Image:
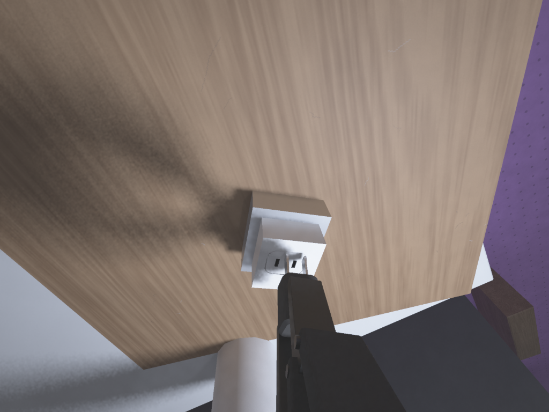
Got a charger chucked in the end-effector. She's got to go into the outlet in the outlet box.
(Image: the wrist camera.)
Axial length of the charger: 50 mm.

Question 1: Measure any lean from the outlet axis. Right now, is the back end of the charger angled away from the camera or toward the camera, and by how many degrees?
Away from the camera, 10 degrees
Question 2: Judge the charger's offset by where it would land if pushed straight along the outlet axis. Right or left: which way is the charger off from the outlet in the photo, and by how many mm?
Right, 7 mm
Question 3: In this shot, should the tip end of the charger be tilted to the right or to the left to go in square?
It should be tilted to the left.
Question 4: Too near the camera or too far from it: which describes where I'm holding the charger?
Too near the camera.
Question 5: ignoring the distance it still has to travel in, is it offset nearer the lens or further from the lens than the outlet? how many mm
nearer the lens, 7 mm
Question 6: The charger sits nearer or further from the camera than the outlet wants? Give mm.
Nearer, 7 mm.
